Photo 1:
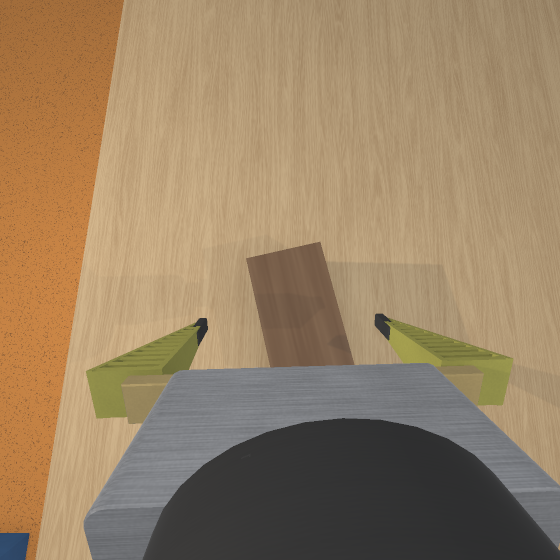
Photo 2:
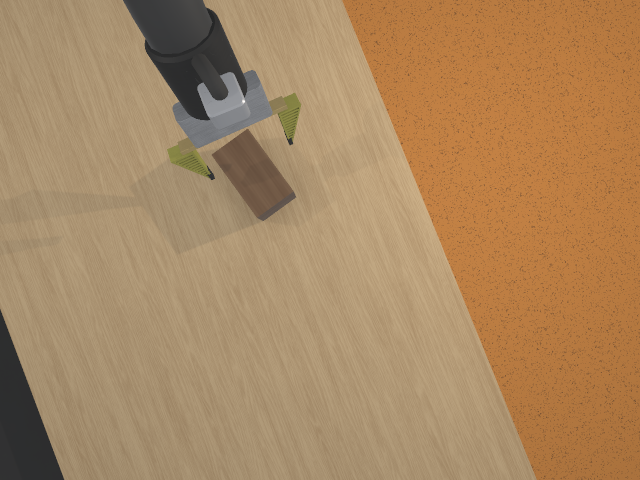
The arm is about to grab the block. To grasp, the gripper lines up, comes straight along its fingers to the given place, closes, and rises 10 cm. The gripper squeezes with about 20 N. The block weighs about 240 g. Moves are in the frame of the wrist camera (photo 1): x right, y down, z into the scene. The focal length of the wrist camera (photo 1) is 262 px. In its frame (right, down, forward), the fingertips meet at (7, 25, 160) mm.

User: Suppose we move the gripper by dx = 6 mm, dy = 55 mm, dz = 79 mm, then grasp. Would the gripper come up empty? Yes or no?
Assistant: No

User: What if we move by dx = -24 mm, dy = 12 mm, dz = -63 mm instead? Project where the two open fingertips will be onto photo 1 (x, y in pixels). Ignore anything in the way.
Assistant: (94, 385) and (369, 377)

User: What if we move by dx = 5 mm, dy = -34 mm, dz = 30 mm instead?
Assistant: (225, 270) and (365, 267)

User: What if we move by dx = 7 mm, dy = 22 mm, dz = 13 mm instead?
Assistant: (224, 354) and (378, 349)

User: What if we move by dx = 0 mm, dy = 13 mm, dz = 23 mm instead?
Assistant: (217, 336) and (362, 332)

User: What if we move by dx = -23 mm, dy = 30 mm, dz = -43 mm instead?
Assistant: (128, 406) and (357, 399)

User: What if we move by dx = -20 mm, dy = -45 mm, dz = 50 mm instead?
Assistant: (200, 256) and (327, 254)

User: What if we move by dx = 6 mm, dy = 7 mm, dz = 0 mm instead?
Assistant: (217, 336) and (383, 331)
